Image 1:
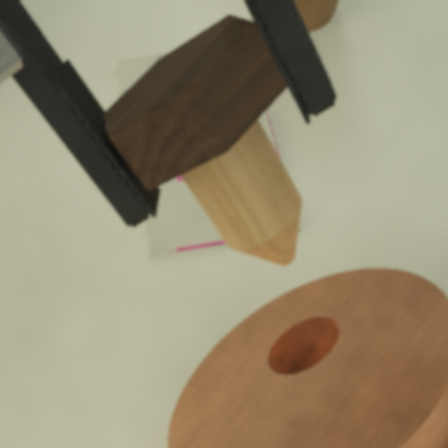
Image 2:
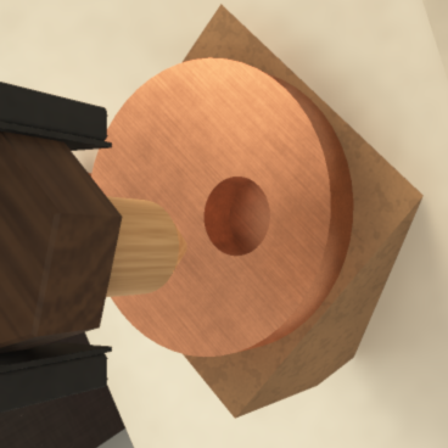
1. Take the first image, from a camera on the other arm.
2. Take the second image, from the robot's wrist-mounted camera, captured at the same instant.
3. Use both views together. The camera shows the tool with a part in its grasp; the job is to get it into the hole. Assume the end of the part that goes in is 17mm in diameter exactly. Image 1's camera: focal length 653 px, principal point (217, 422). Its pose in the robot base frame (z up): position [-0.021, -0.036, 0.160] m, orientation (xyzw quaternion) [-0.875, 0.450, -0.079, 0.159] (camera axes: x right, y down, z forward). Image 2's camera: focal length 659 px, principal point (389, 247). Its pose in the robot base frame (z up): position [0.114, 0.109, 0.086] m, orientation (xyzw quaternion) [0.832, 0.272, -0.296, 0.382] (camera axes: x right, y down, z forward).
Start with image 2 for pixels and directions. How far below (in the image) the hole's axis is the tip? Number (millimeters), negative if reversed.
6.8
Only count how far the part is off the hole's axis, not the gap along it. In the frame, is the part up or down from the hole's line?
It's down from the line in the frame.
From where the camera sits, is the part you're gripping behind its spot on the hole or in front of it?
In front
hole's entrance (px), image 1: (302, 345)
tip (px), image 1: (287, 260)
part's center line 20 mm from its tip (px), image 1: (237, 178)
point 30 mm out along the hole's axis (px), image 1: (233, 241)
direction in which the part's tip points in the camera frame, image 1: [0.53, 0.62, 0.58]
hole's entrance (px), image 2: (236, 216)
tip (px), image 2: (179, 246)
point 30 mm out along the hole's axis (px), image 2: (136, 209)
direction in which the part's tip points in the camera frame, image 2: [0.39, 0.00, 0.92]
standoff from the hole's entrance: 20.0 mm
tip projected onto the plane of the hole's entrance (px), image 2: (240, 246)
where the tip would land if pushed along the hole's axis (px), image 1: (329, 328)
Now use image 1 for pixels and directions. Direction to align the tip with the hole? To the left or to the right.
left
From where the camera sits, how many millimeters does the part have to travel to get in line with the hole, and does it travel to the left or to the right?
7.0 mm, to the left
